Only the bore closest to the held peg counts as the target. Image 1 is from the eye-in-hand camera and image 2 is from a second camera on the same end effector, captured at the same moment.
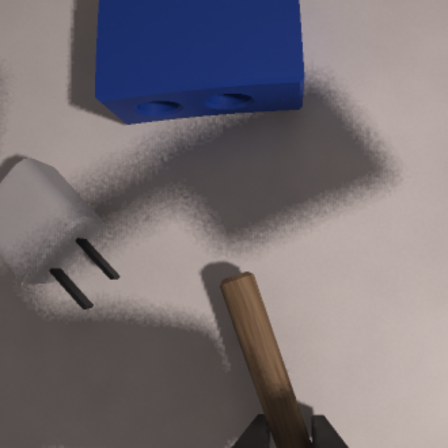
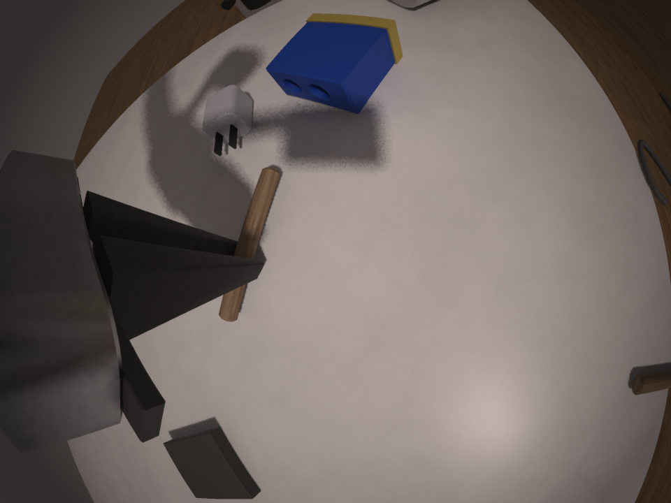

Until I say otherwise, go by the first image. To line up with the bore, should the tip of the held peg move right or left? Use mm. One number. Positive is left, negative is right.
-0.6
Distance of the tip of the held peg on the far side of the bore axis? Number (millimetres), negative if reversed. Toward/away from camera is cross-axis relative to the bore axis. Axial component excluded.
6.0
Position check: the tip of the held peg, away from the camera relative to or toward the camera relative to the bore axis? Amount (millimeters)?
6.0 mm away
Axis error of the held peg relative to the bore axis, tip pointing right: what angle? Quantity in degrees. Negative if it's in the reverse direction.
-15
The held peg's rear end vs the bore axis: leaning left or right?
Right
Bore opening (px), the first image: (229, 101)
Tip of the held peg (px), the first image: (235, 275)
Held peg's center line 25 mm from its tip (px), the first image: (262, 353)
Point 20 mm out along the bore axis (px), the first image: (231, 166)
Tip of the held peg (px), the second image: (272, 170)
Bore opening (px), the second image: (318, 92)
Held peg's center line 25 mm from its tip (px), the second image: (257, 212)
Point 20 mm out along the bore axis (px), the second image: (299, 118)
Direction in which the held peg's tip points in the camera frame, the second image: [0.29, -0.96, 0.04]
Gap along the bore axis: 51.9 mm
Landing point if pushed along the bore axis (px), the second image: (321, 98)
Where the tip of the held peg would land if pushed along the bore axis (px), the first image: (227, 108)
